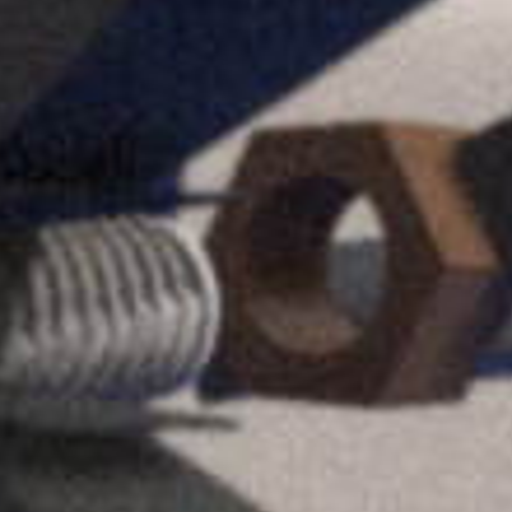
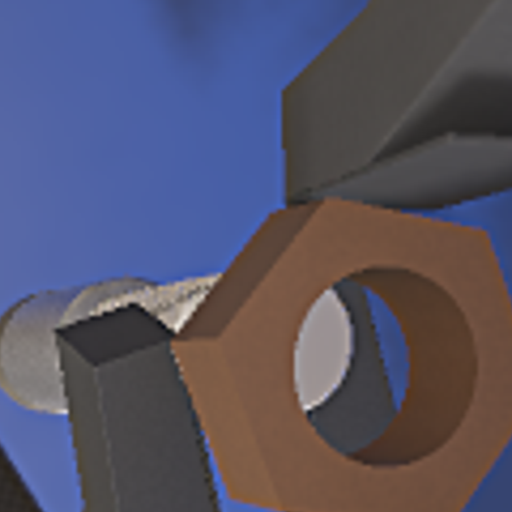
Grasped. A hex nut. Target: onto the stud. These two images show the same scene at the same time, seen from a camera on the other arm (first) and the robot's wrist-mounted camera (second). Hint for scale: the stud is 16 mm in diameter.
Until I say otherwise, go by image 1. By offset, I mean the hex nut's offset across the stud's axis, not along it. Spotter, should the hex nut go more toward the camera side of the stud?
No
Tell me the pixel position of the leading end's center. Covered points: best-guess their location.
[310, 264]
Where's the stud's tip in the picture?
[152, 309]
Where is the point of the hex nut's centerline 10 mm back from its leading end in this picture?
[376, 265]
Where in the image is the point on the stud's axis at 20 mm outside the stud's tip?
[303, 307]
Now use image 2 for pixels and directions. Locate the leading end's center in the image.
[326, 366]
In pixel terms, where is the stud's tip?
[285, 340]
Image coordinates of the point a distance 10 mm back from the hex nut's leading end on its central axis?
[370, 366]
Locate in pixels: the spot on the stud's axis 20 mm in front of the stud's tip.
[363, 336]
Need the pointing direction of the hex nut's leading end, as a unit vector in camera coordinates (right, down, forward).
[-0.44, 0.02, 0.90]
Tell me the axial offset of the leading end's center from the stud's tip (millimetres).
19.0 mm
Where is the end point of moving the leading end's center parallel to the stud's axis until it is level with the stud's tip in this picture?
[255, 367]
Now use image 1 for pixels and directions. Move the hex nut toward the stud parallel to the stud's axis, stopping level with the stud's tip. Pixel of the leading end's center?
[166, 261]
